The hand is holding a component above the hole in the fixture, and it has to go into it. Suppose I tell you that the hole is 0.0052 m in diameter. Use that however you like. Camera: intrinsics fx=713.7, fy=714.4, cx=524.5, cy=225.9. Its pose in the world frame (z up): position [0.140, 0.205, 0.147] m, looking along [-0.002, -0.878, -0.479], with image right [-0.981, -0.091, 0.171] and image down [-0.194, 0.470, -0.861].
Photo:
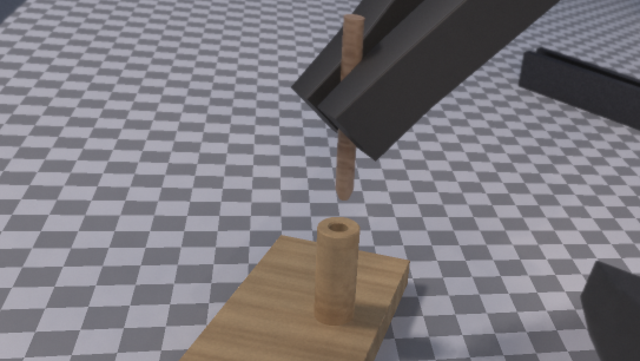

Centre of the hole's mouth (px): x=338, y=226
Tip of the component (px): x=343, y=198
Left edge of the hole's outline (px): x=329, y=225
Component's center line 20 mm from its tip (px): x=347, y=130
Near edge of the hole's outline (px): x=338, y=231
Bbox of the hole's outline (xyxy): [329, 221, 348, 231]
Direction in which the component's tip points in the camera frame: [-0.17, 0.86, 0.48]
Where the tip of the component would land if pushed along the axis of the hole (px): x=342, y=229
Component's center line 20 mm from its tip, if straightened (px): x=347, y=130
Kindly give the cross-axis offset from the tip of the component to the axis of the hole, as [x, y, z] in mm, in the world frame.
[1.3, -1.2, 0.0]
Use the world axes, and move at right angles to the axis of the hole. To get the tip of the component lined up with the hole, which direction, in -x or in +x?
+x
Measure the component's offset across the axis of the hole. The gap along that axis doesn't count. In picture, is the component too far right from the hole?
Yes
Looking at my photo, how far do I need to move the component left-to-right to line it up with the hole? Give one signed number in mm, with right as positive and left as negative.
-0.9 mm
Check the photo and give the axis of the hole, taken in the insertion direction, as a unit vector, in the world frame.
[0.00, 0.00, -1.00]
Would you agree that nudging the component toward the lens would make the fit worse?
Yes
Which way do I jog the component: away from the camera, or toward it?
away
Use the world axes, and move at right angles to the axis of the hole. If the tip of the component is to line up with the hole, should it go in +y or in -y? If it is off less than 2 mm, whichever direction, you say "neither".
neither
